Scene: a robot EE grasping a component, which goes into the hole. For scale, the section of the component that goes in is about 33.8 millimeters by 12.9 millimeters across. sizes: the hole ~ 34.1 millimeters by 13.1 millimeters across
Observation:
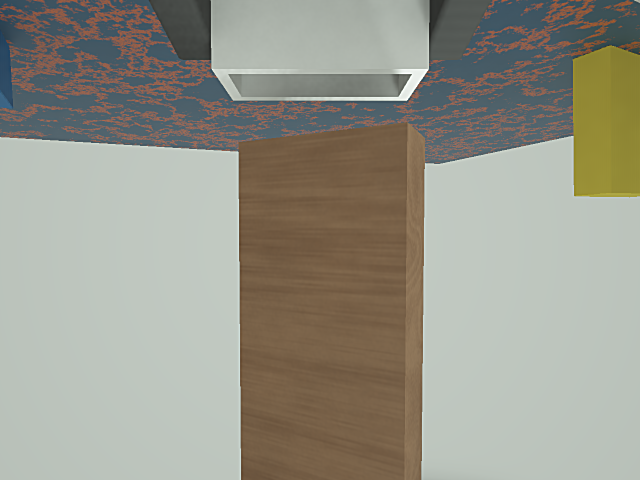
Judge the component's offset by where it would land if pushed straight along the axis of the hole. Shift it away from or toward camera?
Away
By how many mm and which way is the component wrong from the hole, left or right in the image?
1.8 mm right
